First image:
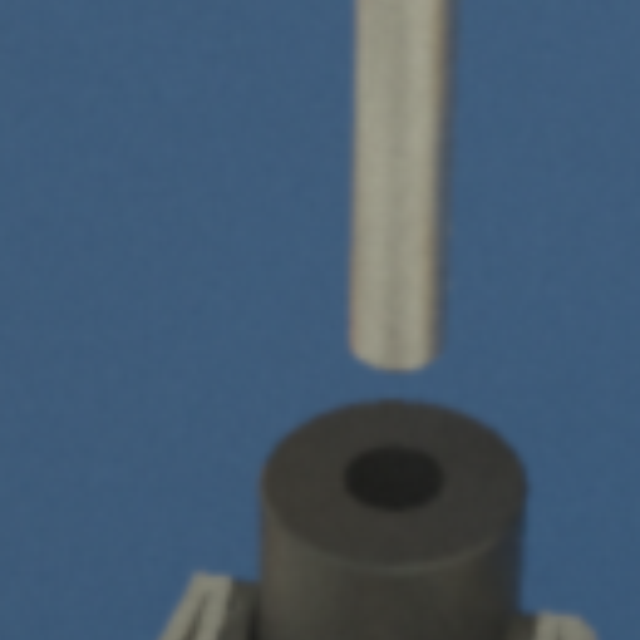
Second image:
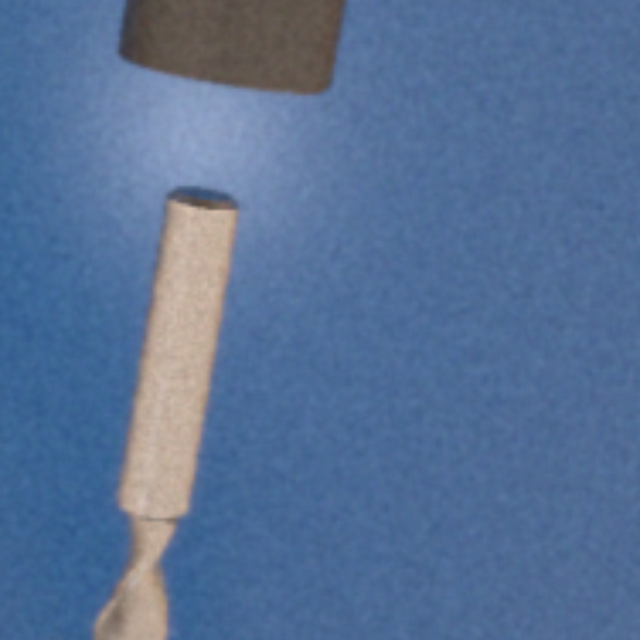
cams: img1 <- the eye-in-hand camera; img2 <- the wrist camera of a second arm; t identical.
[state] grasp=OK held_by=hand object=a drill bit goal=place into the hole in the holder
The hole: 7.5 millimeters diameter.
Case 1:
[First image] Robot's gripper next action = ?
It's lined up and straight, so slide it straight in.
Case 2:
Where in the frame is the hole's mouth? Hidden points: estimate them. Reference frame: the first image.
(394, 477)
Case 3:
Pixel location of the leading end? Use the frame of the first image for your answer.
(397, 348)
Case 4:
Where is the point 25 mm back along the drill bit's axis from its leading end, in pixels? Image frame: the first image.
(407, 34)
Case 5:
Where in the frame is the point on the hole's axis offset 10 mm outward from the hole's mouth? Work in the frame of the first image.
(397, 364)
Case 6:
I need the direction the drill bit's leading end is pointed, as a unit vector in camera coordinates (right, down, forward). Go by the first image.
[-0.05, 0.91, 0.40]
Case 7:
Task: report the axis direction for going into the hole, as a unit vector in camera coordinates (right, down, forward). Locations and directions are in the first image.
[-0.05, 0.91, 0.40]
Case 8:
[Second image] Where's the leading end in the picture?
(204, 193)
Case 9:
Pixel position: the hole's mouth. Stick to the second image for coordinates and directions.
(224, 73)
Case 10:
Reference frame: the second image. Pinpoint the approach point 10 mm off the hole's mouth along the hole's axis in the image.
(206, 179)
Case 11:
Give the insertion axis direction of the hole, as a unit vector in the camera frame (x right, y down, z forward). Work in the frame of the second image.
[0.17, -0.98, -0.13]
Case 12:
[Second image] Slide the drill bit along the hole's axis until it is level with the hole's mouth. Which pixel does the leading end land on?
(224, 73)
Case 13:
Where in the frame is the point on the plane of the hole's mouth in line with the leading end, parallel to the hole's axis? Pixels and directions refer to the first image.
(394, 477)
